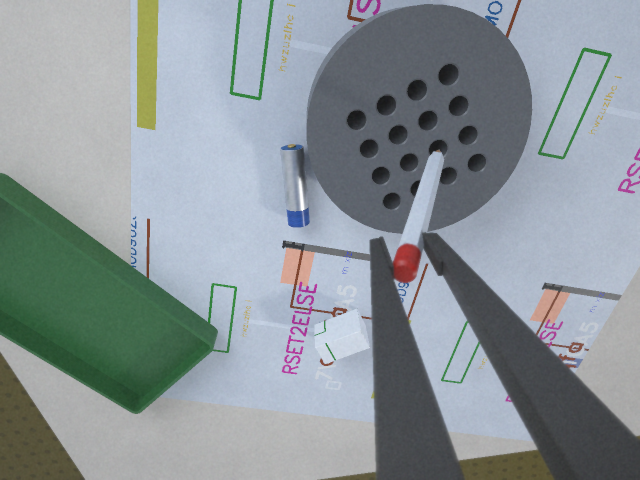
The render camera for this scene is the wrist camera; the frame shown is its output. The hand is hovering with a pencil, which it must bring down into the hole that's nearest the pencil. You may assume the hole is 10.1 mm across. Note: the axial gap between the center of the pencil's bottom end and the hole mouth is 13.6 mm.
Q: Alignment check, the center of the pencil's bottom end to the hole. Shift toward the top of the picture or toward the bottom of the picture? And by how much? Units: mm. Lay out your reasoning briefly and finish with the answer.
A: Leading end at (438, 150), hole at (438, 149)
Gap along the axis ≈ 13.6 mm
Pushed straight in, it lands at (432, 143)
Its miss has a component of 5.9 px toward the top of the picture
Scale that way ≈ 1.85 px/mm
Offset = 5.9 / 1.85 = 3.2 mm
Answer: 3.2 mm down
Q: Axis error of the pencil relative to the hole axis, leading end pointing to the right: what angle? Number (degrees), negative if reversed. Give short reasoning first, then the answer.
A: Leading end at (438, 150)
50 mm back along its center line: (429, 184)
If it were straight, that would be at (471, 182)
The difference has a component of 39.5 px to the left
At about 2.39 px/mm, that's 39.5 / 2.39 = 16.5 mm
Its tail end leans asin(16.5 / 50) = 19° that way, so its leading end points to the right
Answer: 19
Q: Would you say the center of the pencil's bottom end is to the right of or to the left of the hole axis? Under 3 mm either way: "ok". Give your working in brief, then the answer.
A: Leading end at (438, 150), hole at (438, 149)
Gap along the axis ≈ 13.6 mm
Pushed straight in, it lands at (432, 143)
Its miss has a component of 7.1 px to the left
Scale that way ≈ 1.84 px/mm
Offset = 7.1 / 1.84 = 3.9 mm
Answer: left
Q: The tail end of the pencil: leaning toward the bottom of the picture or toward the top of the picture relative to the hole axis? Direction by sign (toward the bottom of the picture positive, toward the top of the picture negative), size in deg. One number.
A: 2
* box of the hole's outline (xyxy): [429, 140, 447, 158]
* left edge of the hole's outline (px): (429, 149)
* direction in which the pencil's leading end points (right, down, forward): [0.31, -0.48, 0.82]
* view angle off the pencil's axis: 17°
